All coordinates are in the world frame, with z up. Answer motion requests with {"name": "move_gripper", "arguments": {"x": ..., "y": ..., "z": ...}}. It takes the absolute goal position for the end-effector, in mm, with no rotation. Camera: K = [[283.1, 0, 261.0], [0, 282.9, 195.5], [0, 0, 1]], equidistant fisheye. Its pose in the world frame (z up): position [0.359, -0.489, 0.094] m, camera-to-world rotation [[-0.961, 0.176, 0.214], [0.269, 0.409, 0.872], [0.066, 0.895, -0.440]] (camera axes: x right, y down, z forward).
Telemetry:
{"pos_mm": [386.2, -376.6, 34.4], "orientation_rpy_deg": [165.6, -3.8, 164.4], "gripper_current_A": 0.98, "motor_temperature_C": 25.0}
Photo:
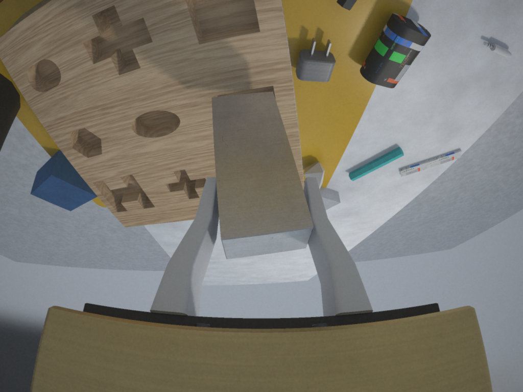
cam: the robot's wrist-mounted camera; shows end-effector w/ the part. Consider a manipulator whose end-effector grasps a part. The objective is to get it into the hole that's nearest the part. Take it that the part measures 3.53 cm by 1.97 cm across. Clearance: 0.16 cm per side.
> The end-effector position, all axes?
[386.2, -376.6, 34.4]
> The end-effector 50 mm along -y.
{"name": "move_gripper", "arguments": {"x": 386.2, "y": -426.6, "z": 34.4}}
